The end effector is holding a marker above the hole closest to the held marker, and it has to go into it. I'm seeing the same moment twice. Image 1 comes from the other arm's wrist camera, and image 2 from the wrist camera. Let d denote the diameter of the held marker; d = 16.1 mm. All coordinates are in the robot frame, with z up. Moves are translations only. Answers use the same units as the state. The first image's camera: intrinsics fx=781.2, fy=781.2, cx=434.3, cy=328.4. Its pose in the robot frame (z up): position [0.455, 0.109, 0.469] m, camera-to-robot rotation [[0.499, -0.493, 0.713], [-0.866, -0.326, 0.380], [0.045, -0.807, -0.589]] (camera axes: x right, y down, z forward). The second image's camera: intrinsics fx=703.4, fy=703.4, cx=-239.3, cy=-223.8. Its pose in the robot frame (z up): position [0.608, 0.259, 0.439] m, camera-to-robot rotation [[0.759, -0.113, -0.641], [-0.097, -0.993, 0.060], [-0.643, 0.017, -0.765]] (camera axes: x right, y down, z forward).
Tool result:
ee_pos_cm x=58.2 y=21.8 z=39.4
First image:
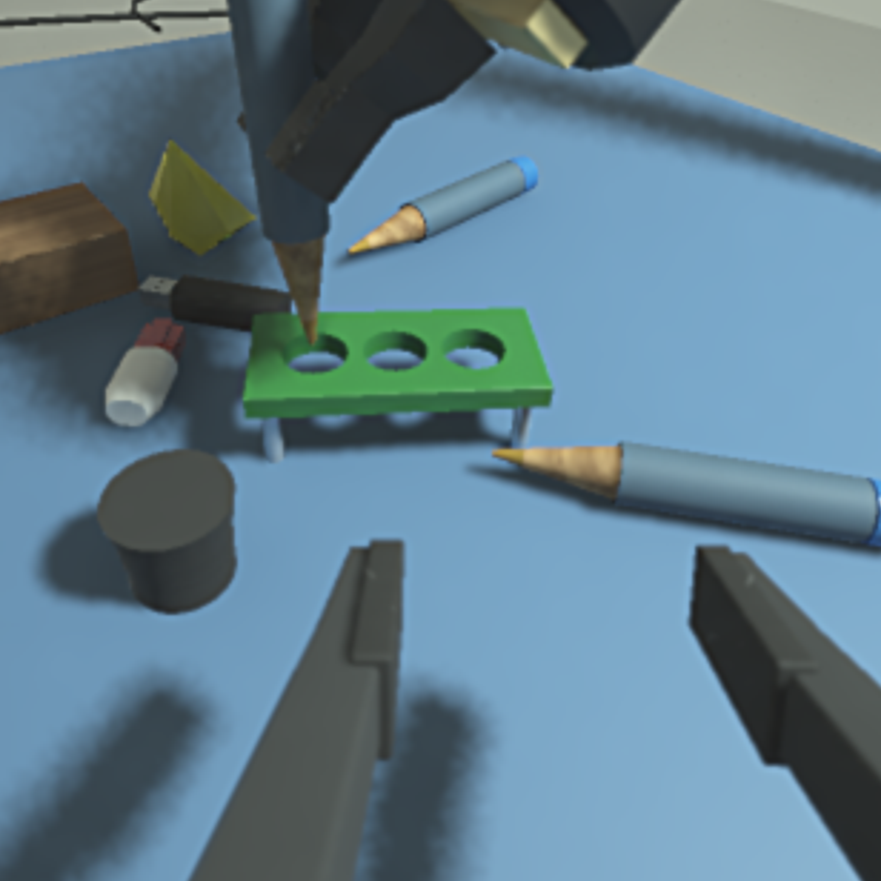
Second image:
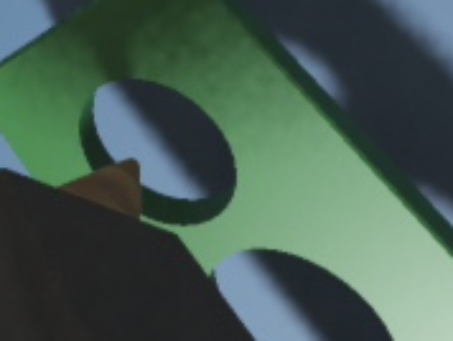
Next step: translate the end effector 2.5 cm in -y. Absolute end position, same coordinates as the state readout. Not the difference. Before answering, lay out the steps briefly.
Now at x=58.2 y=21.8 z=39.4
Move by x=0.0 y=-2.5 z=0.0
x: 58.2 + 0.0 = 58.2
y: 21.8 - 2.5 = 19.3
z: 39.4 + 0.0 = 39.4
Final answer: x=58.2 y=19.3 z=39.4

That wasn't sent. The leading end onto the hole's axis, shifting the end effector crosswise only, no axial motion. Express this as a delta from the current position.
x=0.1 y=0.0 z=0.0
